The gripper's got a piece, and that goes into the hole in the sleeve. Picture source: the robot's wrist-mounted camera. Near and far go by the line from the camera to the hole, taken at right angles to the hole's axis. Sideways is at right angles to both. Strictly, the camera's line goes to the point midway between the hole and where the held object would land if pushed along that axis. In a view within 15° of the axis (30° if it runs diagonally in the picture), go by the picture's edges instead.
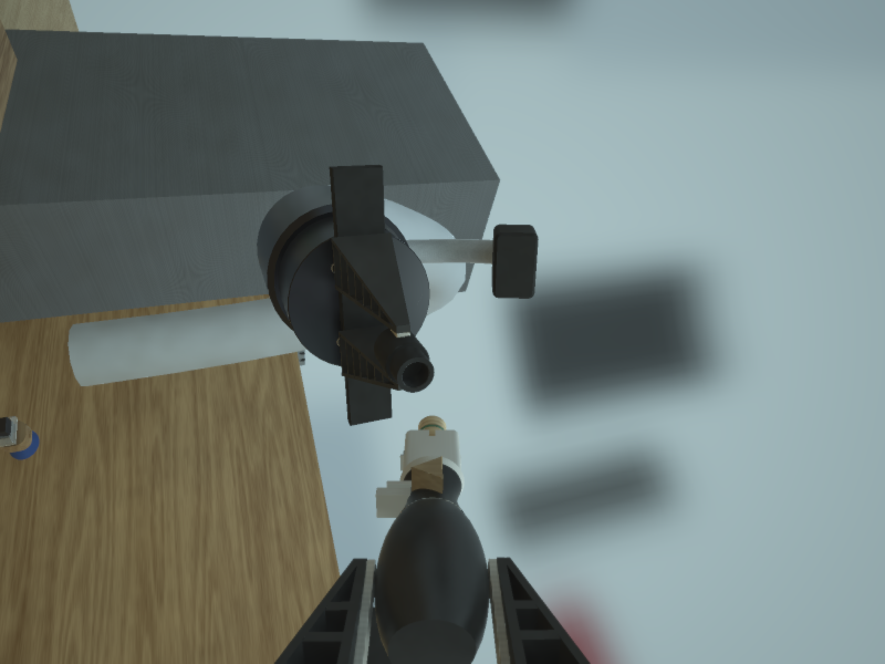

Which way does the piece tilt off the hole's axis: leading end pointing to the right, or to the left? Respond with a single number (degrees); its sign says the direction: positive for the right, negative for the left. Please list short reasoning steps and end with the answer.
Leading end at [432, 427]
50 mm back along its center line: [432, 562]
If it were straight, that would be at [514, 550]
The difference has a component of 73.9 px to the left
At about 4.87 px/mm, that's 73.9 / 4.87 = 15.2 mm
Its rear end leans asin(15.2 / 50) = 18° that way, so its leading end points to the right
Final answer: +18

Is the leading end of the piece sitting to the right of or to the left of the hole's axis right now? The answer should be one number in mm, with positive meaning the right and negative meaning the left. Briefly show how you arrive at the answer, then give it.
Leading end at [432, 427], hole at [416, 375]
Gap along the axis ≈ 27.1 mm
Pushed straight in, it lands at [403, 384]
Its miss has a component of 15.2 px to the left
Scale that way ≈ 3.06 px/mm
Offset = 15.2 / 3.06 = 5.0 mm
Final answer: -5.0

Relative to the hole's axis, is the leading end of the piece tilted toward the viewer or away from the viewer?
Away
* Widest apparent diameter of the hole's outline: 28 px
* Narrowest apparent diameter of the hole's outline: 23 px
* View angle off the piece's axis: 33°
